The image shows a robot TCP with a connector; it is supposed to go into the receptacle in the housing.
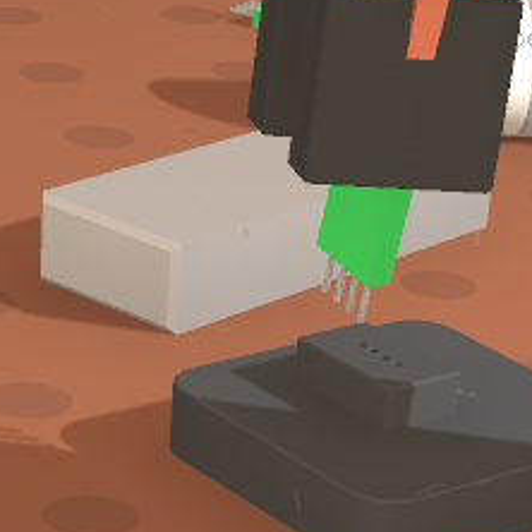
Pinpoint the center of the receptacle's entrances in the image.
[378, 353]
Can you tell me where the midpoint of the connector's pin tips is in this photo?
[342, 305]
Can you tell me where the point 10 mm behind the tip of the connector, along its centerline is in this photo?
[358, 239]
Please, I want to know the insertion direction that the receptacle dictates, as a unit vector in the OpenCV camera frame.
[-0.09, 0.87, 0.49]
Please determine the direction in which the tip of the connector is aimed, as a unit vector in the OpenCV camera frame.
[-0.21, 0.76, 0.61]
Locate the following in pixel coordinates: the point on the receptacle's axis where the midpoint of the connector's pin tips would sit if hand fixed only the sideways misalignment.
[384, 292]
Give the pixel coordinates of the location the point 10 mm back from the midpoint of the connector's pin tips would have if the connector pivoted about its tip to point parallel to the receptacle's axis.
[349, 232]
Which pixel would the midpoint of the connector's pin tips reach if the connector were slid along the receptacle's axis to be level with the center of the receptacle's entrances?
[336, 367]
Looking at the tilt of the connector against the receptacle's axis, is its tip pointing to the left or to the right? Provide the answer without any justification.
left
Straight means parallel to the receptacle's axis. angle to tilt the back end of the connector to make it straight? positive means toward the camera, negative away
-9°
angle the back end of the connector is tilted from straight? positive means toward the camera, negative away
+9°
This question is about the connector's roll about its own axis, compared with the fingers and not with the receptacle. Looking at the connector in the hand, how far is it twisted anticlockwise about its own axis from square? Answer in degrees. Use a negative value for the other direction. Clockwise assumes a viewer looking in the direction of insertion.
24
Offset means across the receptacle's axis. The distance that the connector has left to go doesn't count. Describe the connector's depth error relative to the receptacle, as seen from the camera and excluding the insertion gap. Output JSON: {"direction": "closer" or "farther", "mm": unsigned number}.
{"direction": "closer", "mm": 6.0}
